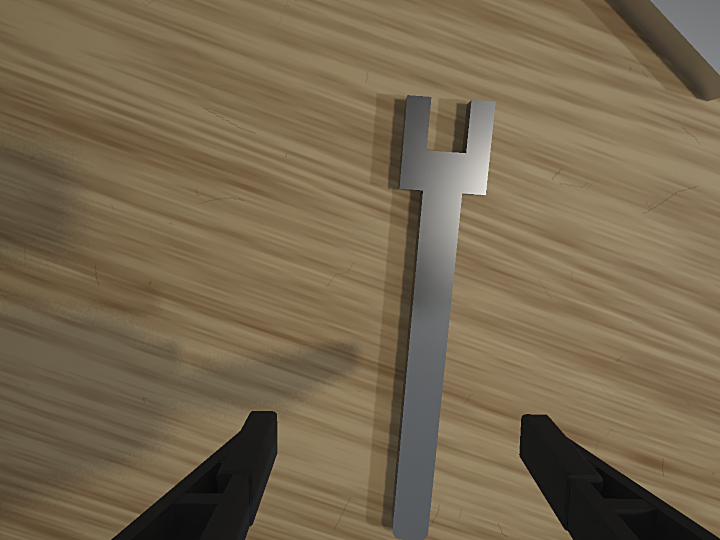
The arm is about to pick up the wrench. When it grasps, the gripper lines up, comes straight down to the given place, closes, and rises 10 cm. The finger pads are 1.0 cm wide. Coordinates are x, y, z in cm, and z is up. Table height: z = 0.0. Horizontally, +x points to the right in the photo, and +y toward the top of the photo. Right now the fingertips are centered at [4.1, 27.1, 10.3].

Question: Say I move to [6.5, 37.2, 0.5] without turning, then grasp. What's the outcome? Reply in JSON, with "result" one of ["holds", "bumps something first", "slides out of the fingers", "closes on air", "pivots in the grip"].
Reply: {"result": "pivots in the grip"}
